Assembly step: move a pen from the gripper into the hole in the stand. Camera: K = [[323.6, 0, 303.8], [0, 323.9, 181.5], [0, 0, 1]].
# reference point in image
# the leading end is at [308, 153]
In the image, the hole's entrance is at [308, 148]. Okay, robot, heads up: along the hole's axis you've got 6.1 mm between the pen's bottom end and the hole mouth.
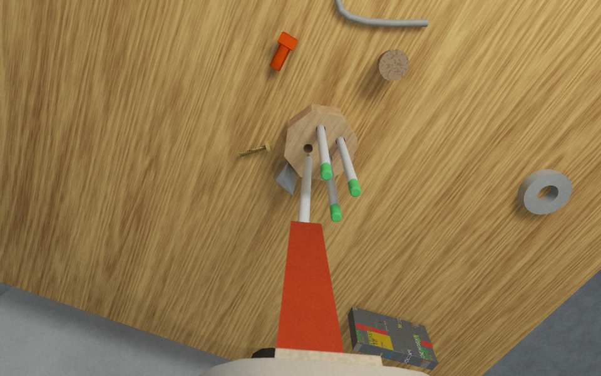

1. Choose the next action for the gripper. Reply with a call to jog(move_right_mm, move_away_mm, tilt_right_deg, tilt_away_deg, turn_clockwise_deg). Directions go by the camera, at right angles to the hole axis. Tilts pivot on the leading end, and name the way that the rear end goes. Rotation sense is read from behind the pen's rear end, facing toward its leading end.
jog(-0.5, -3.0, 2, -1, 0)
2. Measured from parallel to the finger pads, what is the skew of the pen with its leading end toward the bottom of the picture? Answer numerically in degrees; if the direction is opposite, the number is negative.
-2
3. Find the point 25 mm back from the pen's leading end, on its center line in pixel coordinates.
[307, 163]
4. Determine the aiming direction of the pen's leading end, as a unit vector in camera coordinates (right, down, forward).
[0.04, -0.43, 0.90]
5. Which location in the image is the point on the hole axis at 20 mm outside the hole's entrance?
[308, 155]
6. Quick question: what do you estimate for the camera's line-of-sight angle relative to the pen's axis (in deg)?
21
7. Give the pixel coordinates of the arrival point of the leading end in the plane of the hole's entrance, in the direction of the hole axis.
[308, 151]
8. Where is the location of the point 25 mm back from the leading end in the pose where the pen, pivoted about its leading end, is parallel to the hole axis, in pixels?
[308, 162]
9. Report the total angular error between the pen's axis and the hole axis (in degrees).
2
